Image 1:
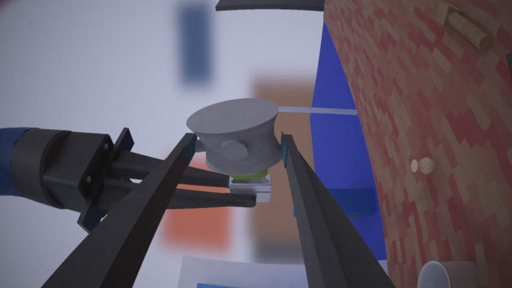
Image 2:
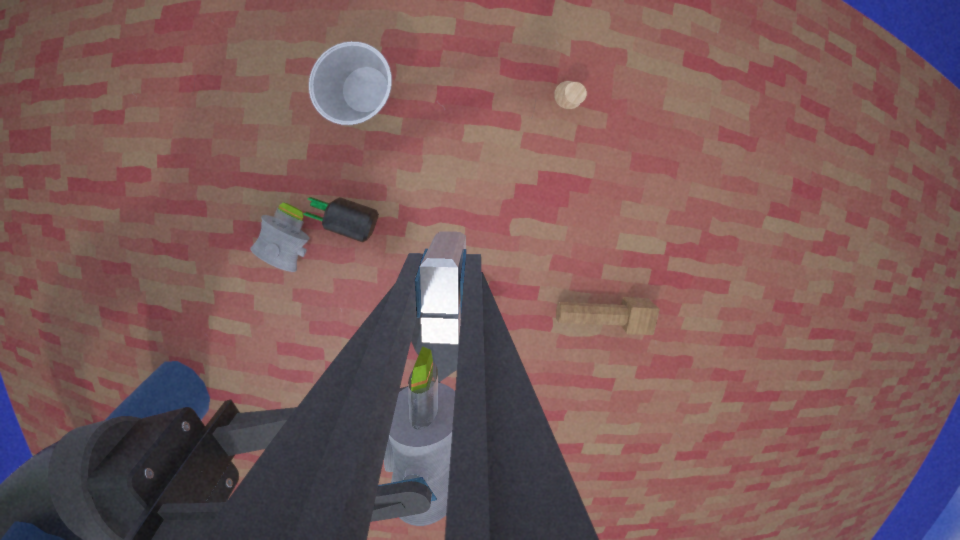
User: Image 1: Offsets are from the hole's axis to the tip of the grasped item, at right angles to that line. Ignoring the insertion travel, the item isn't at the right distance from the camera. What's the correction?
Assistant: Move it farther from the camera.

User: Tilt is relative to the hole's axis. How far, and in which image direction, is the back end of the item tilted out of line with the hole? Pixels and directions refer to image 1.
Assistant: 11° to the left
